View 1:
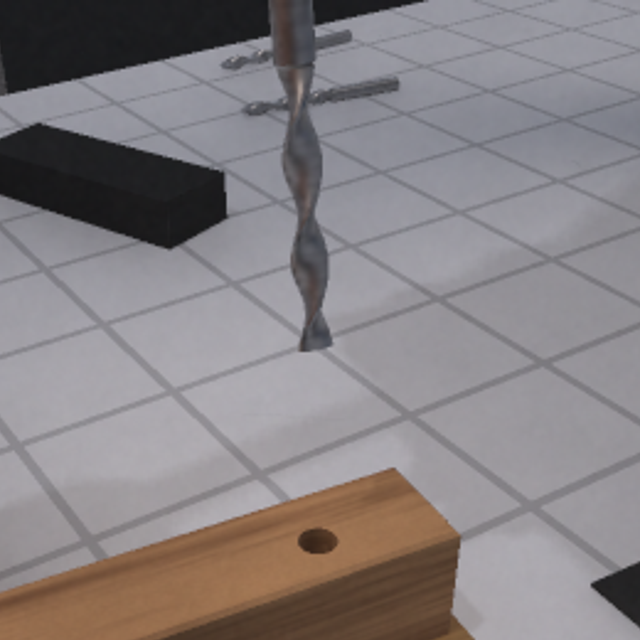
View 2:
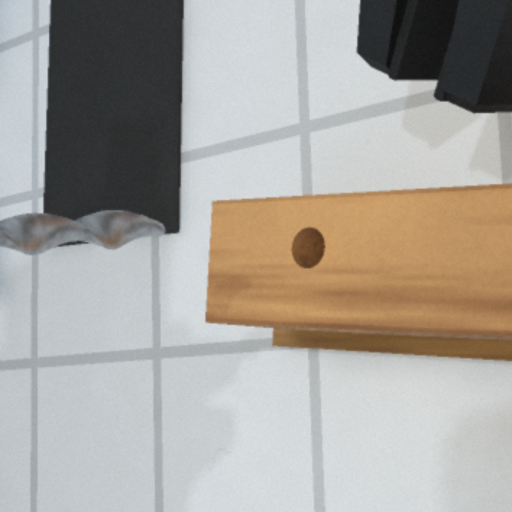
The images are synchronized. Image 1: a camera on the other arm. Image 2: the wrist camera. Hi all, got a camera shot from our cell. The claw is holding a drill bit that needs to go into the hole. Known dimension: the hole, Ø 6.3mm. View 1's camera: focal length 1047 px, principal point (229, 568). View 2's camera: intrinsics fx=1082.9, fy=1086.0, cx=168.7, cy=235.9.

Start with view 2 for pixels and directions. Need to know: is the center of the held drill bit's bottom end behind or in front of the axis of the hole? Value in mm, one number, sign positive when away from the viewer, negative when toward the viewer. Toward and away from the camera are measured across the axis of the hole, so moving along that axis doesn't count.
0
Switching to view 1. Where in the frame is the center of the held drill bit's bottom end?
(315, 347)
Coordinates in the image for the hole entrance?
(317, 541)
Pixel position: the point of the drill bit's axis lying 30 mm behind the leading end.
(298, 111)
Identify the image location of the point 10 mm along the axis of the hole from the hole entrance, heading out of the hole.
(318, 490)
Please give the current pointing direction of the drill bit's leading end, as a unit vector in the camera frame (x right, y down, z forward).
[0.11, 0.83, 0.55]
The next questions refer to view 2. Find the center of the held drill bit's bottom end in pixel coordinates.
(151, 227)
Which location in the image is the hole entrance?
(308, 247)
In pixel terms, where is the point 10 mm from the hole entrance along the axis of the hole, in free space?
(266, 240)
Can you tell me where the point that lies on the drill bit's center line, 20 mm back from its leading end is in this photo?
(31, 234)
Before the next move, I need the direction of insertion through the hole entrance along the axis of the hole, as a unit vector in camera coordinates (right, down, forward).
[0.69, 0.11, 0.71]
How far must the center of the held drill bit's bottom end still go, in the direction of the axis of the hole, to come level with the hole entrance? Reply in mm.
34 mm
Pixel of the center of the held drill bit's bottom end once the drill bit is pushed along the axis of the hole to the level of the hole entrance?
(308, 253)
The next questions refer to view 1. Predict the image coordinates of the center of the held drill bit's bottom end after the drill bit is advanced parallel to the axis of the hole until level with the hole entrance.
(315, 537)
